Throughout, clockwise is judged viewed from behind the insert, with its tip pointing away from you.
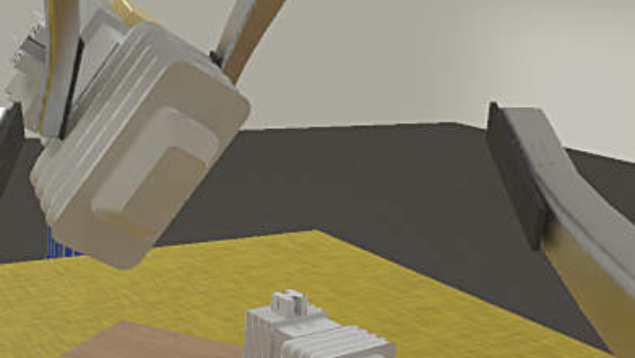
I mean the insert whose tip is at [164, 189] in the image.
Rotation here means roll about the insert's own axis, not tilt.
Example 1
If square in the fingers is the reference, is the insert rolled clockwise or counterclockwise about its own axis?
counterclockwise
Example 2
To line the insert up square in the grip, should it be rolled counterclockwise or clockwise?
clockwise
